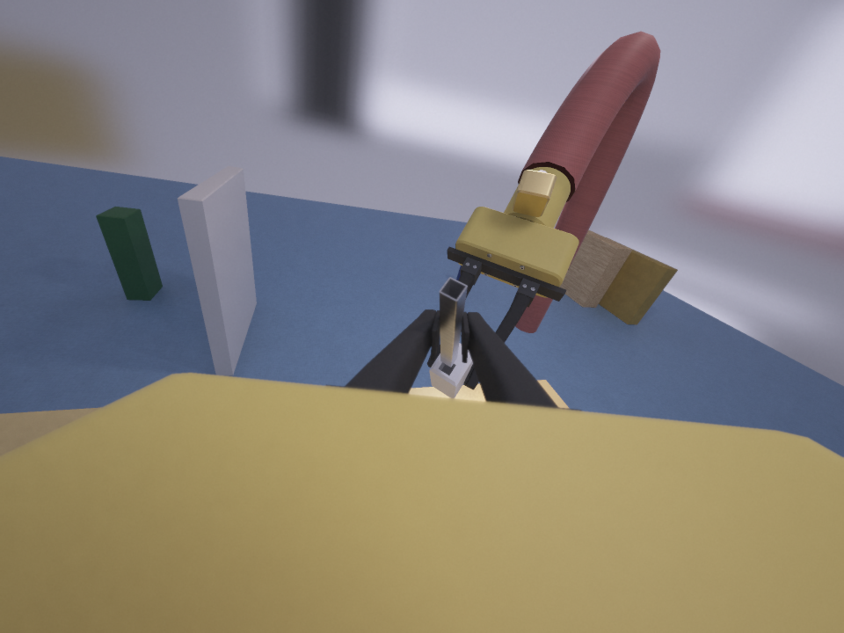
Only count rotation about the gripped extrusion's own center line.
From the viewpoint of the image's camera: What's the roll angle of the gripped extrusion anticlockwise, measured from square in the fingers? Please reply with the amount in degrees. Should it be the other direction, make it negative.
-28

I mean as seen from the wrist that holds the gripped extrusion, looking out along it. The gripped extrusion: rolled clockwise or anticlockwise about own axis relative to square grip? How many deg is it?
28 degrees clockwise
